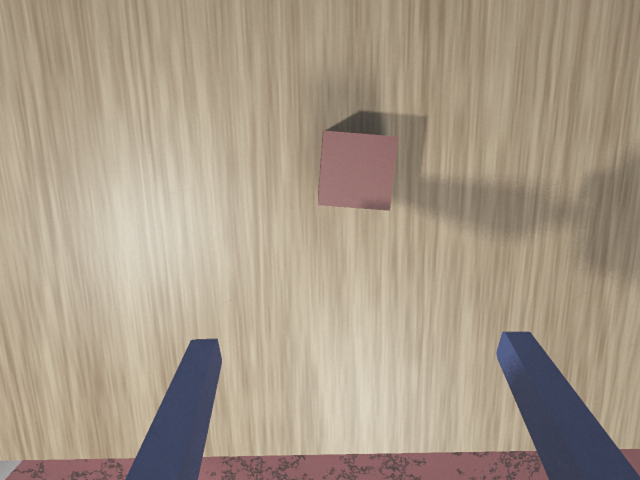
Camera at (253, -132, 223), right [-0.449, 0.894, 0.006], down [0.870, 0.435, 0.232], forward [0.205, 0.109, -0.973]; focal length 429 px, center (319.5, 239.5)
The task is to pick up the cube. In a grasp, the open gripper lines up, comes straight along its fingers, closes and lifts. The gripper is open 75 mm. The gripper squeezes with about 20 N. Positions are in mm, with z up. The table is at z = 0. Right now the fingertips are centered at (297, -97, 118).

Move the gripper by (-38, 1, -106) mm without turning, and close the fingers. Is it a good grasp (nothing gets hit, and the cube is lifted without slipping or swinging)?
Yes.
